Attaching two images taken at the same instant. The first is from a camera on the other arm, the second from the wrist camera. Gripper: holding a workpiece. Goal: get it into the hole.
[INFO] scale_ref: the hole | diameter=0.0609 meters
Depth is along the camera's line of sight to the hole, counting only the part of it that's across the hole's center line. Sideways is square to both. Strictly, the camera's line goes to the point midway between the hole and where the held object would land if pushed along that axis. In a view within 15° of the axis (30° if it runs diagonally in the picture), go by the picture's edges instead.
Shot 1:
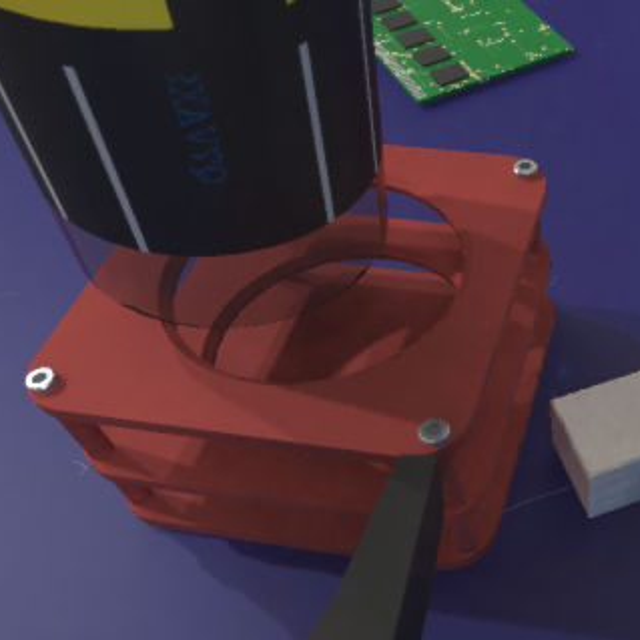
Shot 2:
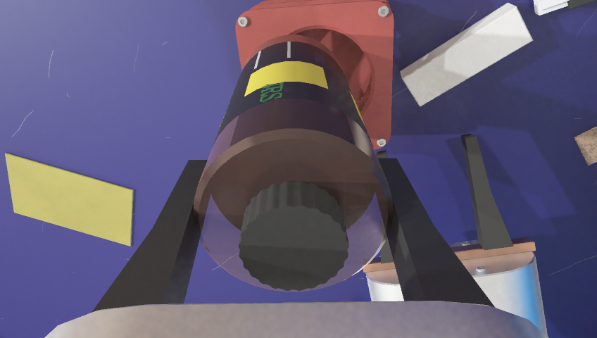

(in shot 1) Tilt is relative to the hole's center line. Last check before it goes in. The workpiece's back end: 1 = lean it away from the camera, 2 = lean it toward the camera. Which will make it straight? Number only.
1

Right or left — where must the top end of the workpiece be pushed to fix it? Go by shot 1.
It must be pushed to the left.

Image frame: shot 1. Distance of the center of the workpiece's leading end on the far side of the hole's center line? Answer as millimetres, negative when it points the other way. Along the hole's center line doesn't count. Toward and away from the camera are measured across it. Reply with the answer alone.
9
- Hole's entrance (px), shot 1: [317, 266]
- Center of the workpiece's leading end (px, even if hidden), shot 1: [237, 223]
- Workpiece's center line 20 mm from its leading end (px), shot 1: [213, 136]
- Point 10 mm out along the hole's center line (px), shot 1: [302, 227]
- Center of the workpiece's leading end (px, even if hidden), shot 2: [292, 88]
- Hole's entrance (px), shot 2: [318, 83]
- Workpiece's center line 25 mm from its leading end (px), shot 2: [292, 103]
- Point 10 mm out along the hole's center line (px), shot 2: [317, 88]
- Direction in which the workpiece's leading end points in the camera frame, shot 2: [-0.01, -0.50, 0.87]
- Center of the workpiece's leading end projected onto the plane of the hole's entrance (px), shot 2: [294, 83]
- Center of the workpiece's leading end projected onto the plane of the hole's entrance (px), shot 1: [253, 257]

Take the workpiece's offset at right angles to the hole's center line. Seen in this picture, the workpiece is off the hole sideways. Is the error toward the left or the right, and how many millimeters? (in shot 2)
Toward the left, 13 mm

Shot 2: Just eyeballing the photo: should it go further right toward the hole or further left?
It should go further right.

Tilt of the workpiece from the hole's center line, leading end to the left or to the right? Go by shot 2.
Left
